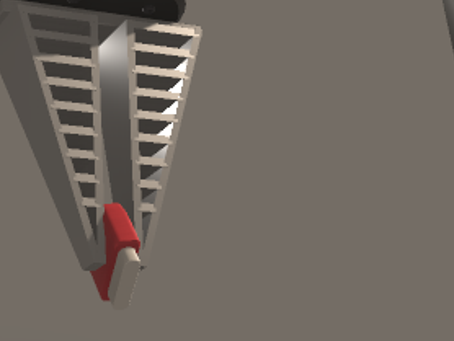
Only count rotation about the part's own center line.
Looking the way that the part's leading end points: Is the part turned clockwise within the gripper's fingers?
Yes

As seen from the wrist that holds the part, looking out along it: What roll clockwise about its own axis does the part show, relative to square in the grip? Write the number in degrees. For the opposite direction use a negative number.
11

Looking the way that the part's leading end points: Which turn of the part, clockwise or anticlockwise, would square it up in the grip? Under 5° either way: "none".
Anticlockwise

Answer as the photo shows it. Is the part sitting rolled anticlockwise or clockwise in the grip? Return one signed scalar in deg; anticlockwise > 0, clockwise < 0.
11
